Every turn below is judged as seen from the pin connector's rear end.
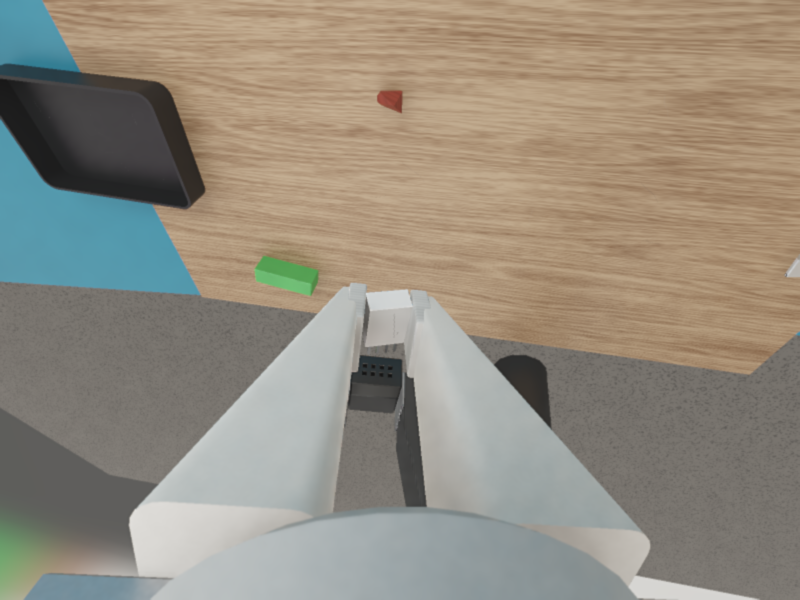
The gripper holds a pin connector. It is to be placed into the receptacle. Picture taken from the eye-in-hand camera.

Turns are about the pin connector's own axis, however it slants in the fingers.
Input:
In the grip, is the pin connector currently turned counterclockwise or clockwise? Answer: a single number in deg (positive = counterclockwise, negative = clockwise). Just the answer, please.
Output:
15.0

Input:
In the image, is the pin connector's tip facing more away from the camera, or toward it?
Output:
Away

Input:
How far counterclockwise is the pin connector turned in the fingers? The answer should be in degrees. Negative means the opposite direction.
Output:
15.0
